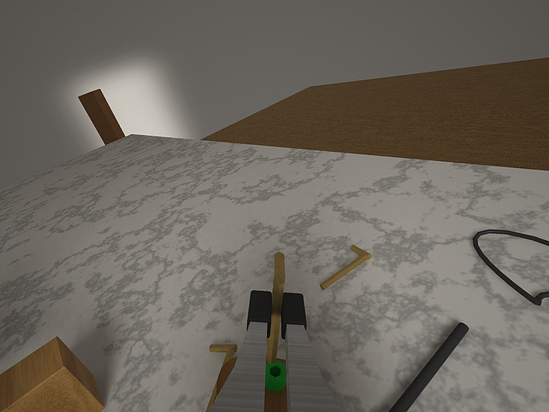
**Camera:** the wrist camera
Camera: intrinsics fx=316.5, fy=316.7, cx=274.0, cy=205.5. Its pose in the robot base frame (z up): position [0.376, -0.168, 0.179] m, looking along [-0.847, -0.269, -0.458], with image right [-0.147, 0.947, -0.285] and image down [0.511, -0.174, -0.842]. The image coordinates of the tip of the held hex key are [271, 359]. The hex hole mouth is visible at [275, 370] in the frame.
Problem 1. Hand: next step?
Swing the held hex key's tail end 8 degrees towards the camera, pivoting on its tip. Move the held hex key 2.5 mm right. Then slide it straight in.
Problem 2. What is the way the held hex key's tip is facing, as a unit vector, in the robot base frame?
[0.18, -0.33, -0.93]
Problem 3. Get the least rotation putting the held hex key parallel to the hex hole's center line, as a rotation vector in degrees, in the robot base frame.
[1, 8, -3]
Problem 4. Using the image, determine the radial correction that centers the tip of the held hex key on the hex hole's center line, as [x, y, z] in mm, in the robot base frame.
[-0.3, 2.3, -0.8]
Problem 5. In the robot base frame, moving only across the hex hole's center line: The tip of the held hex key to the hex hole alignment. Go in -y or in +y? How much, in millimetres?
+y, 2.3 mm
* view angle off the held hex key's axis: 43 degrees
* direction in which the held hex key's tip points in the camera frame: [-0.08, 0.93, 0.36]
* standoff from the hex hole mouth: 8.7 mm
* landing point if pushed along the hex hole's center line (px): [270, 370]
